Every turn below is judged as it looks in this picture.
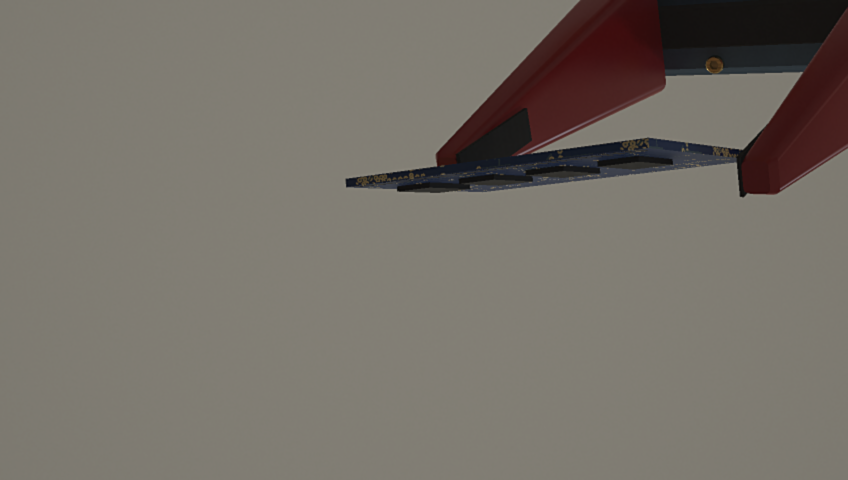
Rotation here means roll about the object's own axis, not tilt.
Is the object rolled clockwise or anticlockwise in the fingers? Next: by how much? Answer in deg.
Anticlockwise, 7°
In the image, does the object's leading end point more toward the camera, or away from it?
Toward
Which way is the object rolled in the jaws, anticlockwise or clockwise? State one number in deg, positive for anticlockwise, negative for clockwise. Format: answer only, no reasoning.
7
